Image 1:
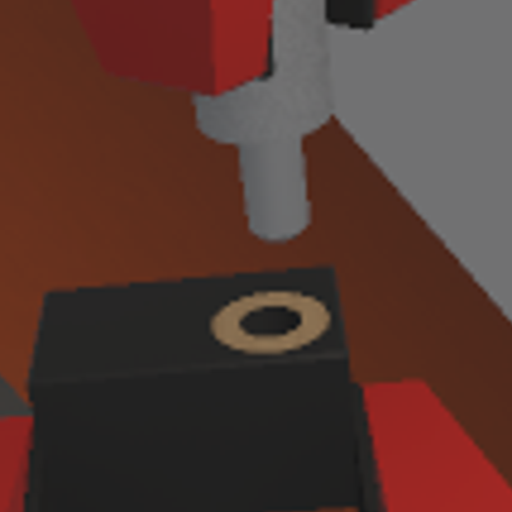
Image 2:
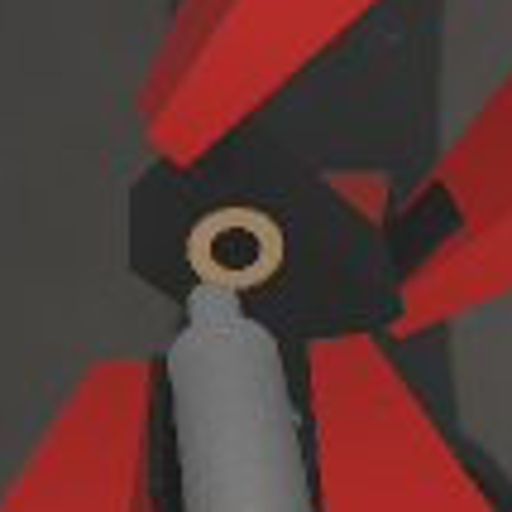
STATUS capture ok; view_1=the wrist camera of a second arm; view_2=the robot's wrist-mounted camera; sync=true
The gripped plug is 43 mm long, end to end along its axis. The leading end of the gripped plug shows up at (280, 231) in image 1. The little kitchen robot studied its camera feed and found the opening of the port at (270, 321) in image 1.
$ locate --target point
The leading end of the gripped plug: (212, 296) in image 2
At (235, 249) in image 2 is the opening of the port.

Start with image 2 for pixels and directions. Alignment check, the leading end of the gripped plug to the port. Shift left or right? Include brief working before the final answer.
Leading end at (212, 296), port at (235, 249)
Gap along the axis ≈ 7.6 mm
Pushed straight in, it lands at (209, 256)
Its miss has a component of 27.2 px left
Scale that way ≈ 8.71 px/mm
Offset = 27.2 / 8.71 = 3.1 mm
Final answer: right

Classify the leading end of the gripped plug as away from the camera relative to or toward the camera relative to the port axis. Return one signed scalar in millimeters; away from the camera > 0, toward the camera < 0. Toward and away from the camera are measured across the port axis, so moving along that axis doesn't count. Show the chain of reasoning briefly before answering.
Image 2: leading end at (212, 296), port at (235, 249)
Image 1: leading end at (280, 231), port at (270, 321)
Let g be the gap along the axis, d the offset away from image 2's camera, and s the offset to the right in image 2
s ≈ -3.1 mm
In image 2 it looks 4.9 mm out along the axis: 0.58 g + 0.81 d + 0.01 s = 4.9
In image 1 it looks 7.9 mm out along the axis: 0.87 g + 0.33 d - 0.36 s = 7.9
Solving: g = 7.5 mm, d = 0.7 mm
Final answer: 0.7

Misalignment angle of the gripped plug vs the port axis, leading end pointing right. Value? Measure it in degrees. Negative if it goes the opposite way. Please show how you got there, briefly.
Leading end at (212, 296)
30 mm back along its center line: (246, 489)
If it were straight, that would be at (228, 492)
The difference has a component of 18.4 px right
At about 10.56 px/mm, that's 18.4 / 10.56 = 1.7 mm
Its tail end leans asin(1.7 / 30) = 3° that way, so its leading end points left
Final answer: -3
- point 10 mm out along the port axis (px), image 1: (261, 221)
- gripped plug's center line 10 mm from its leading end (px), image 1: (267, 125)
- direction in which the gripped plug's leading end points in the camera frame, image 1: [0.10, 0.72, 0.69]
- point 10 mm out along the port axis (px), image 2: (241, 303)
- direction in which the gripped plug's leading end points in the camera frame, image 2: [-0.17, -0.71, 0.68]
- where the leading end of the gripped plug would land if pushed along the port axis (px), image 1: (286, 305)
